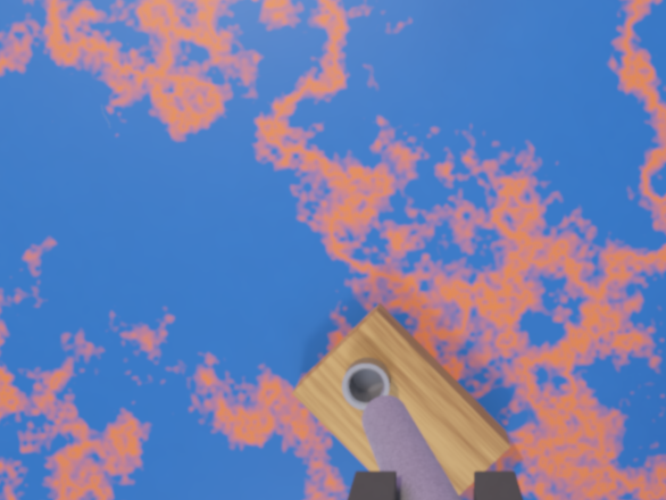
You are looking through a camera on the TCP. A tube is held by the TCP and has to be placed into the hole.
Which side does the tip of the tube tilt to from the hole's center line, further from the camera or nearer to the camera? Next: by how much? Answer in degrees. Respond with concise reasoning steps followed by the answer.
Tip at (385, 418)
30 mm back along its center line: (408, 465)
If it were straight, that would be at (375, 469)
The difference has a component of 9.7 px nearer to the camera
At about 4.74 px/mm, that's 9.7 / 4.74 = 2.0 mm
Its tail end leans asin(2.0 / 30) = 4° that way, so its tip points further from the camera
Answer: Further, 4 degrees
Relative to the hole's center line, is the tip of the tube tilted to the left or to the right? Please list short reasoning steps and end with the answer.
Tip at (385, 418)
30 mm back along its center line: (408, 465)
If it were straight, that would be at (375, 469)
The difference has a component of 31.3 px to the right
At about 4.83 px/mm, that's 31.3 / 4.83 = 6.5 mm
Its tail end leans asin(6.5 / 30) = 13° that way, so its tip points to the left
Answer: Left
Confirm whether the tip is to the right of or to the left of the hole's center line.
Right
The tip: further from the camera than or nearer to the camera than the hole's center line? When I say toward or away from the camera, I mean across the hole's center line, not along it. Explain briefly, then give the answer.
Tip at (385, 418), hole at (365, 386)
Gap along the axis ≈ 77.7 mm
Pushed straight in, it lands at (400, 341)
Its miss has a component of 52.4 px nearer to the camera
Scale that way ≈ 2.8 px/mm
Offset = 52.4 / 2.8 = 18.7 mm
Answer: Nearer
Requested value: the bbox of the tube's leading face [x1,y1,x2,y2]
[362, 395, 407, 441]
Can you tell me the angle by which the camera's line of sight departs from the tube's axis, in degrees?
21 degrees
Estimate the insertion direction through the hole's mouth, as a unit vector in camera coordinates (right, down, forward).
[0.00, -0.05, 1.00]
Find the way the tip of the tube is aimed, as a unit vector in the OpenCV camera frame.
[-0.23, -0.04, 0.97]
